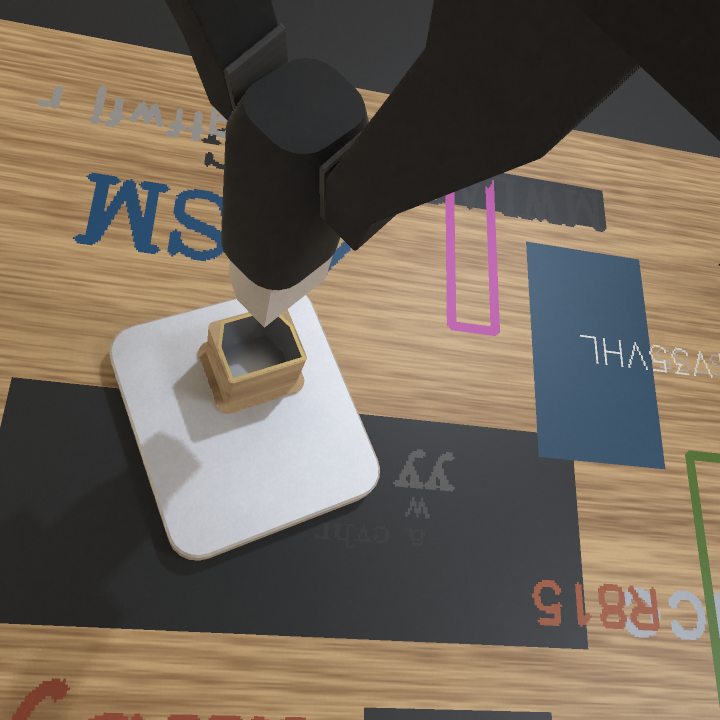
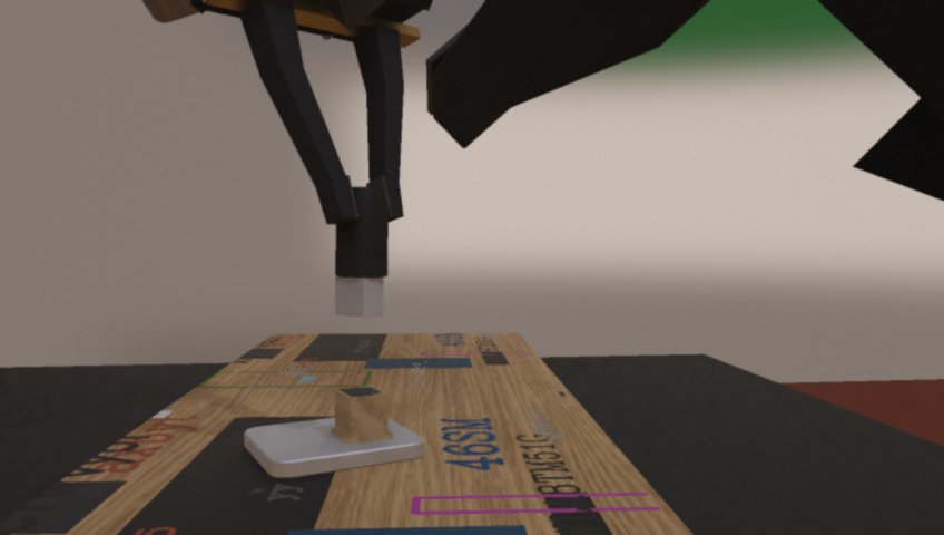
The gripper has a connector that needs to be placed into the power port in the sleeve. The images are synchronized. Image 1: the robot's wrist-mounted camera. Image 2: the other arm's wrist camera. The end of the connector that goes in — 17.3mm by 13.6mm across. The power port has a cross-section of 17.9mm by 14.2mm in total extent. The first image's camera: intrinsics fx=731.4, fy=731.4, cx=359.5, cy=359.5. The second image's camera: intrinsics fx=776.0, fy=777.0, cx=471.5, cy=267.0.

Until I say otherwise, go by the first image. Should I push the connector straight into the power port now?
No. Roll the connector 22° clockwise, as seen from its top. Then push it straight in.
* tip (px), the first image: (272, 280)
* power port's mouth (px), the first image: (258, 342)
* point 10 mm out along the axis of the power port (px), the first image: (262, 325)
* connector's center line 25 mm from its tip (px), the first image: (285, 213)
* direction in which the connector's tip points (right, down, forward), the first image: [-0.20, 0.38, 0.90]
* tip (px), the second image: (361, 314)
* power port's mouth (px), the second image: (361, 391)
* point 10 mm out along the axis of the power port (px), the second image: (360, 367)
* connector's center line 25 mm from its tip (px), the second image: (361, 255)
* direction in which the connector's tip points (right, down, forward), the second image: [-0.01, 1.00, 0.02]
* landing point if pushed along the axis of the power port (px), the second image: (361, 391)
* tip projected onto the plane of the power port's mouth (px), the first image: (257, 341)
